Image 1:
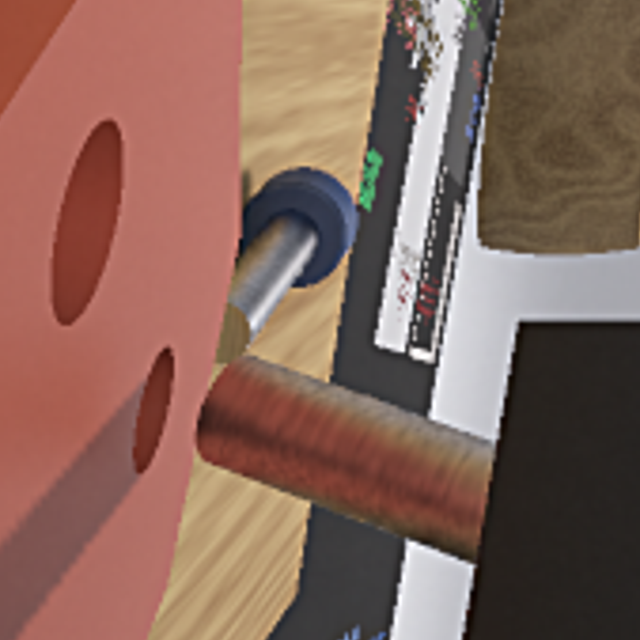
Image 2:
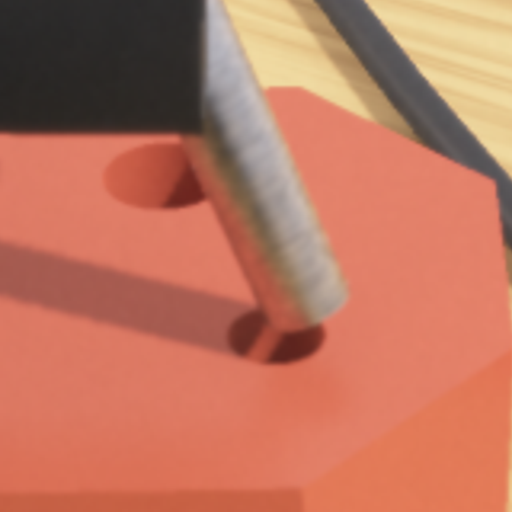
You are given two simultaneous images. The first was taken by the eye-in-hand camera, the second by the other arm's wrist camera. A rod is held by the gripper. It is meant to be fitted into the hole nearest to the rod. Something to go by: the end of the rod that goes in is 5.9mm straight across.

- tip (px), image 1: [230, 408]
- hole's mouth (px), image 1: [154, 409]
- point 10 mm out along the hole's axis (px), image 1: [340, 434]
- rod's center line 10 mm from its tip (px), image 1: [385, 466]
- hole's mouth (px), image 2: [276, 335]
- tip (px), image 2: [307, 304]
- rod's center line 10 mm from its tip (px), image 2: [248, 174]
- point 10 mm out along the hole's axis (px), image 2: [272, 208]
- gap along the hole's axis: 0.0035 m
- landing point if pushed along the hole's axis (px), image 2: [308, 348]
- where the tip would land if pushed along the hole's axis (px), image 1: [167, 400]

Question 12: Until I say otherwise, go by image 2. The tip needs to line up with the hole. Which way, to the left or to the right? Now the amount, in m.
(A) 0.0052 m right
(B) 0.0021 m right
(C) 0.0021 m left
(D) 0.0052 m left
C

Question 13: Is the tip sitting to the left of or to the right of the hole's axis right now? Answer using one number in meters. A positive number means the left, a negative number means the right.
-0.0021

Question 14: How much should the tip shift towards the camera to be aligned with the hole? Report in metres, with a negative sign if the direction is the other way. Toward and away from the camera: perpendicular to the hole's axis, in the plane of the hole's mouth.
-0.0015

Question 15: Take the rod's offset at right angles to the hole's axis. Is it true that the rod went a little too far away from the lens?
No

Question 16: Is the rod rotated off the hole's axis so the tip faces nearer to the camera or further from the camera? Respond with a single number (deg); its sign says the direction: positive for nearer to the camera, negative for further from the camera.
8

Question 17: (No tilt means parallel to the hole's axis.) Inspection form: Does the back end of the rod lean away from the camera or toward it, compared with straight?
The back end leans 8° away from the camera.

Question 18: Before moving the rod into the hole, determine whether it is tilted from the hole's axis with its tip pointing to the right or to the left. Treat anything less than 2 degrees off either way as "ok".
right

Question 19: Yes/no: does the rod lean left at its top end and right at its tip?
yes
